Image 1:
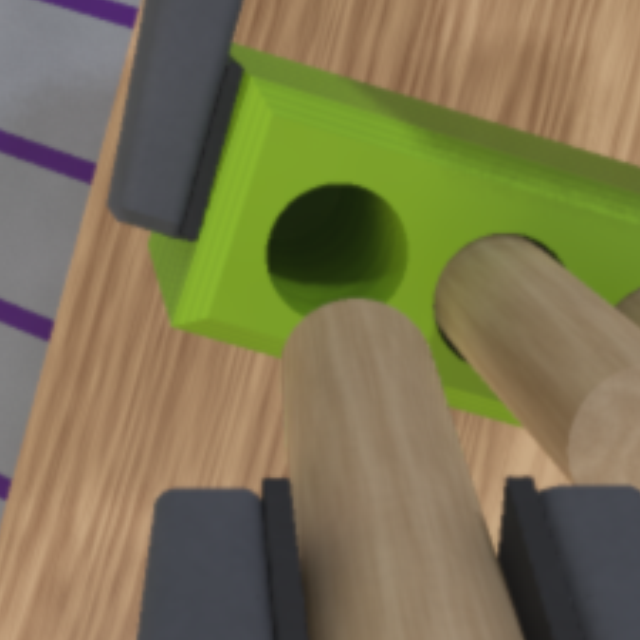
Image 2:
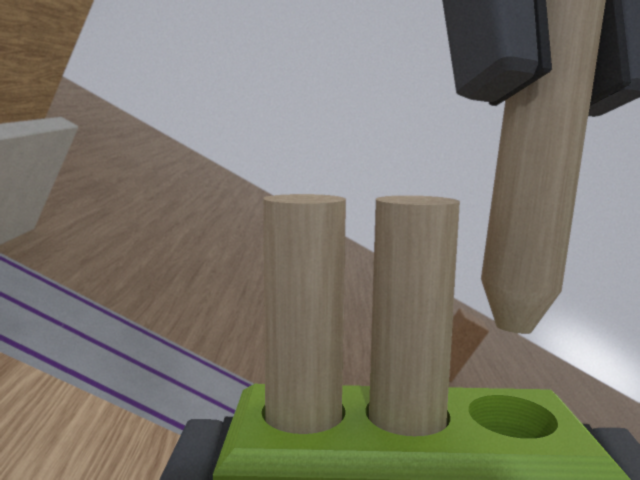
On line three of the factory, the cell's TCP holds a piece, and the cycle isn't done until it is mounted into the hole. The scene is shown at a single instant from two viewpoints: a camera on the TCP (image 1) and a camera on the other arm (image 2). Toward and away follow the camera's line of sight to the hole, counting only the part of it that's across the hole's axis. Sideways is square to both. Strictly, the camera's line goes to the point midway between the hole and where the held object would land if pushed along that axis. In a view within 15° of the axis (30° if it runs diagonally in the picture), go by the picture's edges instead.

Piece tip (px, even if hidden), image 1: x=349, y=335
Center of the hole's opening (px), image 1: x=337, y=253
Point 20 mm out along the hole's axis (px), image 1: x=392, y=327
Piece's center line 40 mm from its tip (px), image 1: x=408, y=636
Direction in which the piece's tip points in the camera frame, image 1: [0.07, -0.16, 0.98]
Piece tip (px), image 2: x=513, y=329
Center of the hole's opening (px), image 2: x=512, y=415
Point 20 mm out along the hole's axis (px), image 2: x=523, y=284
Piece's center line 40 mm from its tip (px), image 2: x=552, y=58
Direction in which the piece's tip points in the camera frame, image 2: [-0.11, 0.99, 0.08]
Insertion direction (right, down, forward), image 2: [-0.01, 0.98, 0.19]
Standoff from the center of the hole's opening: 1.21 cm
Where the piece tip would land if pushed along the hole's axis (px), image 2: x=507, y=403
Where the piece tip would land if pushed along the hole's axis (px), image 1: x=320, y=290
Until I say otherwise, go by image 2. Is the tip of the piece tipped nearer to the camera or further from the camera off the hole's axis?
Nearer
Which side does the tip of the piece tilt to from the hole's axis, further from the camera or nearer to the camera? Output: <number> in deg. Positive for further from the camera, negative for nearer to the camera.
-8
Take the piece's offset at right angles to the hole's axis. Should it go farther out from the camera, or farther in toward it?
Farther in toward the camera, 3.4 mm.
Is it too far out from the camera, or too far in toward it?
Too far out from the camera, 3.4 mm.
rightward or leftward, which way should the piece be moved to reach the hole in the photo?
rightward
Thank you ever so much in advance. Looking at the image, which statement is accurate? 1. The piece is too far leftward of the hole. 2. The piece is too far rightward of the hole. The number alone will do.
1
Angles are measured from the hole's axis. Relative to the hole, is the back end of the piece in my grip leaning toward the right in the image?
Yes
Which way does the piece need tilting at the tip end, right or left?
Right
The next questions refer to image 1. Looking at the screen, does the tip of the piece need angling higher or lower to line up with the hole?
Lower
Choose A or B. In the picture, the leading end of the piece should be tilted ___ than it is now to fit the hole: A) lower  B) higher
A
